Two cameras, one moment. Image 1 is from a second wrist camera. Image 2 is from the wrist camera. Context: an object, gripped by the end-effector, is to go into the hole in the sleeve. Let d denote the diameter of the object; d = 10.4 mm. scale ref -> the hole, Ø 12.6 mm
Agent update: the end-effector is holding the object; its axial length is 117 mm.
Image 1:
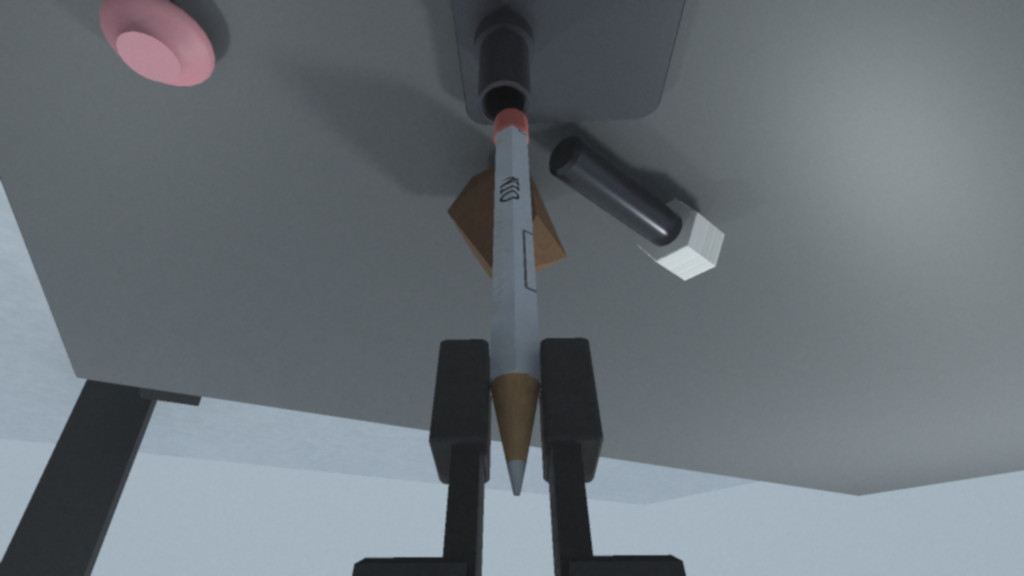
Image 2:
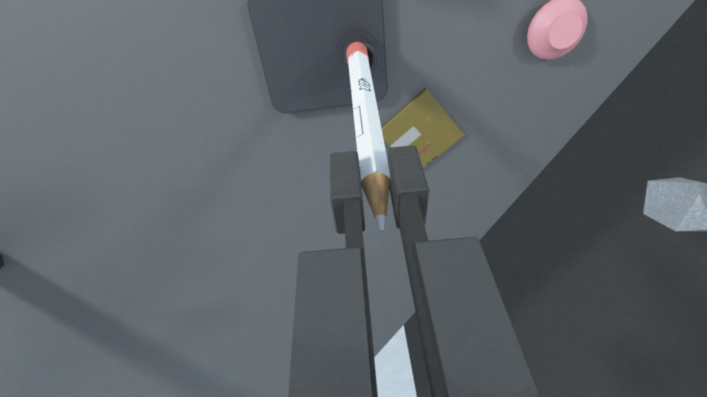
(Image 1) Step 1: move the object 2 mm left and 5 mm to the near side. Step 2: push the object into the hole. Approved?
Not yet. Swing the object's back end 12° to the far side, pivoting on its leading end. Then make that move, and push it straight in.
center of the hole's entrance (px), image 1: [504, 105]
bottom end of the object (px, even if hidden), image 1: [511, 122]
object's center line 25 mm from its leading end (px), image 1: [511, 165]
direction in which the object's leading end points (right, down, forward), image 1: [0.00, -0.71, 0.70]
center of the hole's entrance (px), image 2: [360, 60]
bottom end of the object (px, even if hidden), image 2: [356, 51]
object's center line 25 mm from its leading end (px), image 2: [359, 74]
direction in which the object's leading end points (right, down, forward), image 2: [-0.05, -0.72, 0.70]
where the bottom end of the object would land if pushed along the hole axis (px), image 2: [356, 50]
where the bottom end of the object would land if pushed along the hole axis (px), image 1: [510, 118]
